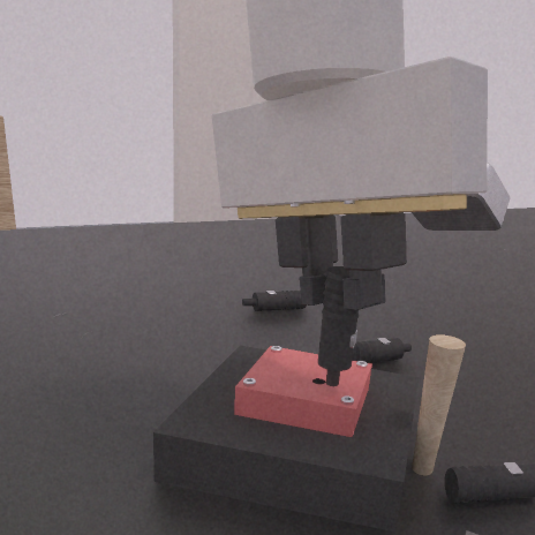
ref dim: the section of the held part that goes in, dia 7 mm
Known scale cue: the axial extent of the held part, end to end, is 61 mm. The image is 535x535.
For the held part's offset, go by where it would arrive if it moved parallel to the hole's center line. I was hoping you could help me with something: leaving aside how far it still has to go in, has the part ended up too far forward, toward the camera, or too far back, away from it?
forward
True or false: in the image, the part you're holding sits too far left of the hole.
False
